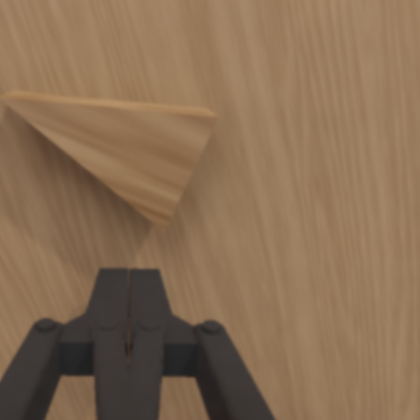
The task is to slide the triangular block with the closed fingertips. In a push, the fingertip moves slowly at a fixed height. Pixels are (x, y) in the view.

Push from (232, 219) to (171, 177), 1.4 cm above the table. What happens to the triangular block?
It slides along with almost no turn.
